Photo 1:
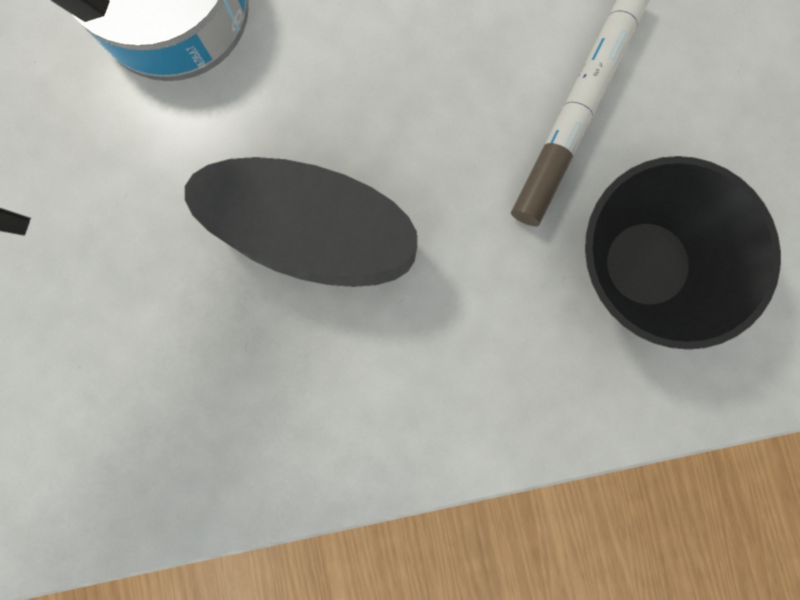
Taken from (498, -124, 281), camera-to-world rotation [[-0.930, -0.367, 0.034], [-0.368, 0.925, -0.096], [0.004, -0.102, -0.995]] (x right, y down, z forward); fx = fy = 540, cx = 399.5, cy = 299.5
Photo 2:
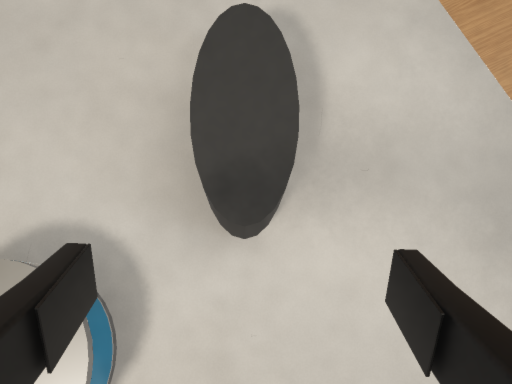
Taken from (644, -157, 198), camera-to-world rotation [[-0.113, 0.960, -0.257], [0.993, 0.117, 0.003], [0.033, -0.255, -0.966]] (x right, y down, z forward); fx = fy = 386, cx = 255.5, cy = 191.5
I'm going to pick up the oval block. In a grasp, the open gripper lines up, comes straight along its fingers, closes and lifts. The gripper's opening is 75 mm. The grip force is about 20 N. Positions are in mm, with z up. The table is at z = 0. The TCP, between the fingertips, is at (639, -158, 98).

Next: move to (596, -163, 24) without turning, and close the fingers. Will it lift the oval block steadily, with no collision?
Yes

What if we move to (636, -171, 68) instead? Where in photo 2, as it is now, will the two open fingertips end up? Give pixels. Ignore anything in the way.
(91, 262) and (318, 266)

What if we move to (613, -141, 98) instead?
(179, 178) and (453, 184)

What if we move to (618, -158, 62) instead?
(145, 214) and (354, 218)

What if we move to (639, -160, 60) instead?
(129, 276) and (344, 280)

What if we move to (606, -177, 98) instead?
(53, 138) and (324, 145)

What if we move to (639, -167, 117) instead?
(17, 260) and (381, 266)

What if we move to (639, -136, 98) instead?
(180, 281) and (472, 285)
